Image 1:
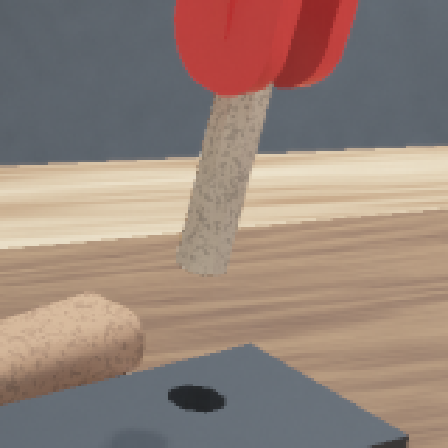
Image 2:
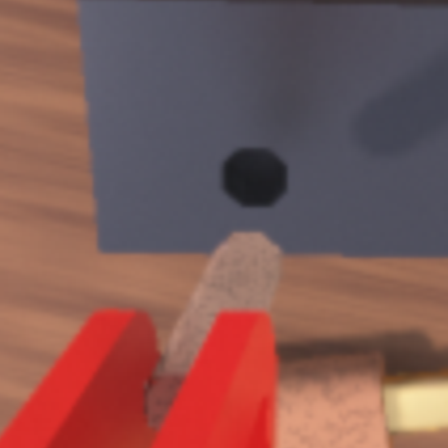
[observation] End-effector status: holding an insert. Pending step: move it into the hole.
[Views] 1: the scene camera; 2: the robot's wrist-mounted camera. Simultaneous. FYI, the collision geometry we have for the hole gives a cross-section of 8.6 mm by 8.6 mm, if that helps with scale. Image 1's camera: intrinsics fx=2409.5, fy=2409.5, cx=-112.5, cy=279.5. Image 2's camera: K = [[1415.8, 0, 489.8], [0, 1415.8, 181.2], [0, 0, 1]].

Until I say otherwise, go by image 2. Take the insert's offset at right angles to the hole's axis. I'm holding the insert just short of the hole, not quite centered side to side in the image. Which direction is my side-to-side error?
Rightward.
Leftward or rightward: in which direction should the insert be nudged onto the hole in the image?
Leftward
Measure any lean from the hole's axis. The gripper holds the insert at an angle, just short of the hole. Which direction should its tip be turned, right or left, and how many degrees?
Left, 4 degrees
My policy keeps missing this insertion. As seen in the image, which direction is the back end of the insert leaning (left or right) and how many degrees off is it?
Left, 4 degrees
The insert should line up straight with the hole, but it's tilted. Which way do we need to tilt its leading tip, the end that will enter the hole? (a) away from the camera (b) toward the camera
b
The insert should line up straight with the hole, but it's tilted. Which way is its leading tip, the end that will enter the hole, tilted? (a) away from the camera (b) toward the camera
a
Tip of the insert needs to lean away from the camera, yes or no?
No
